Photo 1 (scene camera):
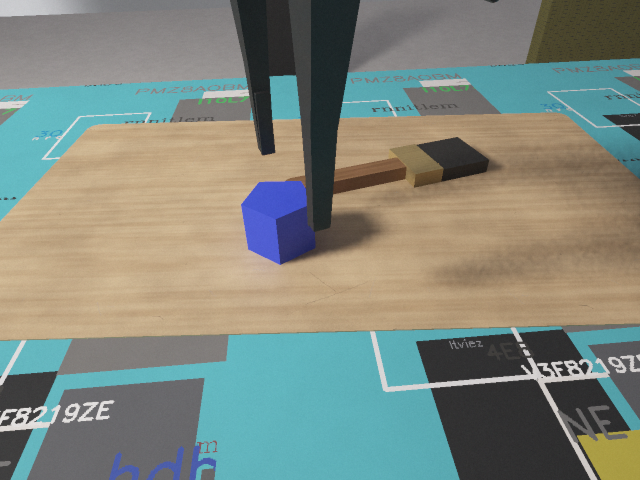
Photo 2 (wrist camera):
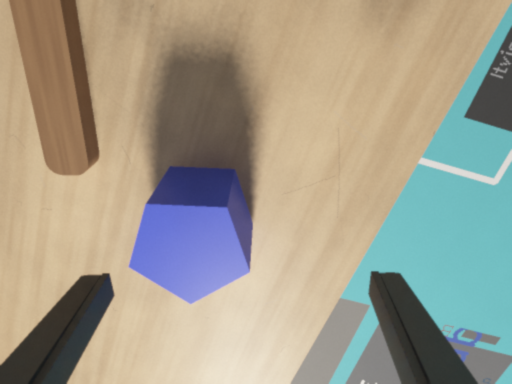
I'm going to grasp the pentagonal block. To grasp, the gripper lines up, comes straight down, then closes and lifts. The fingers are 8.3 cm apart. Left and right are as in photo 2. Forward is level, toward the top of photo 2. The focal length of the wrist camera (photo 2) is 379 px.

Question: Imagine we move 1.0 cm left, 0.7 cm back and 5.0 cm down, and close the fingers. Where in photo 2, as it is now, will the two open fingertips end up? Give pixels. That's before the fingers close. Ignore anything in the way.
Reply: [132, 225] and [316, 222]

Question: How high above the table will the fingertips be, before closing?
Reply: 0.8 cm

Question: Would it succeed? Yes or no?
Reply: Yes

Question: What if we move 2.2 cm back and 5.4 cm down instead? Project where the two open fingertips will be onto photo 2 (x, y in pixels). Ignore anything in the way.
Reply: [161, 248] and [335, 247]

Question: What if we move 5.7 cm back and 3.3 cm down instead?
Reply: [158, 337] and [335, 336]
